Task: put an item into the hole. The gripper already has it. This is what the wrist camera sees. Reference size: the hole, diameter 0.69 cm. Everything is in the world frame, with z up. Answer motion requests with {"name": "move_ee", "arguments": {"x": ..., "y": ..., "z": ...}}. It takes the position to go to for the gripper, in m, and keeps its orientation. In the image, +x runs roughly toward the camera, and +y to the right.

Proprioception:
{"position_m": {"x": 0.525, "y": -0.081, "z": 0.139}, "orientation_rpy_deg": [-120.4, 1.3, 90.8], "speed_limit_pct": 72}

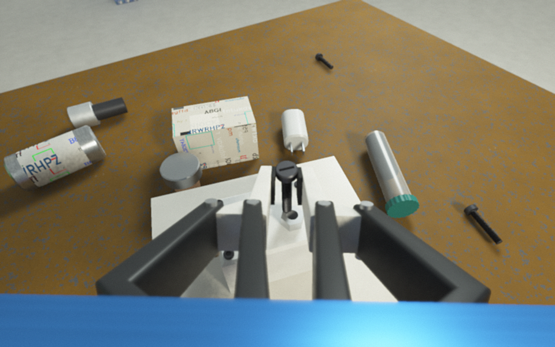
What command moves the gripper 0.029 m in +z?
{"name": "move_ee", "arguments": {"x": 0.525, "y": -0.081, "z": 0.168}}
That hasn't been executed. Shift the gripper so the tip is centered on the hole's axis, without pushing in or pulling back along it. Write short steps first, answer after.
Now at {"x": 0.525, "y": -0.081, "z": 0.139}
Move by {"x": 0.003, "y": 0.003, "z": 0.000}
x: 0.525 + 0.003 = 0.528
y: -0.081 + 0.003 = -0.078
z: 0.139 + 0.000 = 0.139
Final answer: {"name": "move_ee", "arguments": {"x": 0.528, "y": -0.078, "z": 0.139}}
